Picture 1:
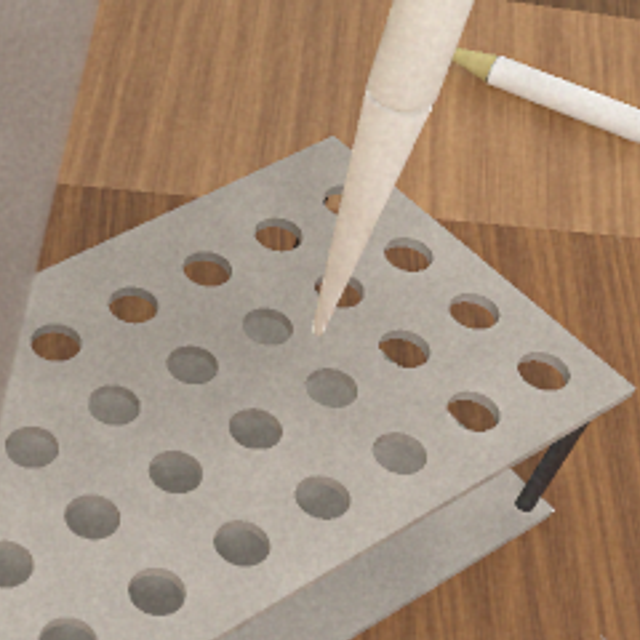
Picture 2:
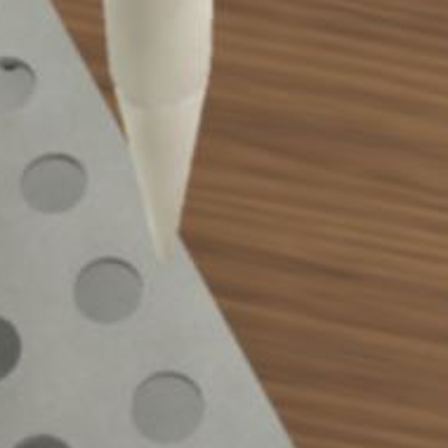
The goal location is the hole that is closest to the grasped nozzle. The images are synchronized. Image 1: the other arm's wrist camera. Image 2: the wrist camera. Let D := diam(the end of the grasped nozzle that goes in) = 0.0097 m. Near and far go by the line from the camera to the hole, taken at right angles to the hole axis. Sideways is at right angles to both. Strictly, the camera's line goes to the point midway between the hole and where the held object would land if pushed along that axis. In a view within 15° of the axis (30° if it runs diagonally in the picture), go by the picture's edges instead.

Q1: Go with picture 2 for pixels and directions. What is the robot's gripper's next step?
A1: It's lined up and straight, so push it straight in.
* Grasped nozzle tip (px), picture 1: (317, 331)
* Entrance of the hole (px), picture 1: (241, 543)
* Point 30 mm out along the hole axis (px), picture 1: (272, 454)
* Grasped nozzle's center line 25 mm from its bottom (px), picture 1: (357, 217)
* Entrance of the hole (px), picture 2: (167, 407)
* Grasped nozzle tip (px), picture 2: (164, 255)
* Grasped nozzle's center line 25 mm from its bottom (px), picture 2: (162, 168)
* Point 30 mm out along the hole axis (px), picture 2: (166, 346)
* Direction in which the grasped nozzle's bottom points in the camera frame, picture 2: [-0.02, 0.55, 0.84]
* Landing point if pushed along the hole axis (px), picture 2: (166, 404)
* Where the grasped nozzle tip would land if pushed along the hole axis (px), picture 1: (243, 542)
